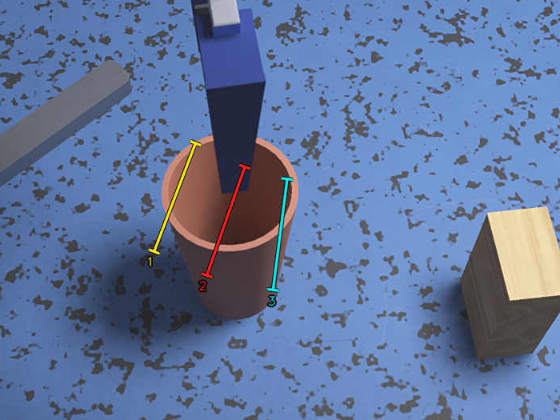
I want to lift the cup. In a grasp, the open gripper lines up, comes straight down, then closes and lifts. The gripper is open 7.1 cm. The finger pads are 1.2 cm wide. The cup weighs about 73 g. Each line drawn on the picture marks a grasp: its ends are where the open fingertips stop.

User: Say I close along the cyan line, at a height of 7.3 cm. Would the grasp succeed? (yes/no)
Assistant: no
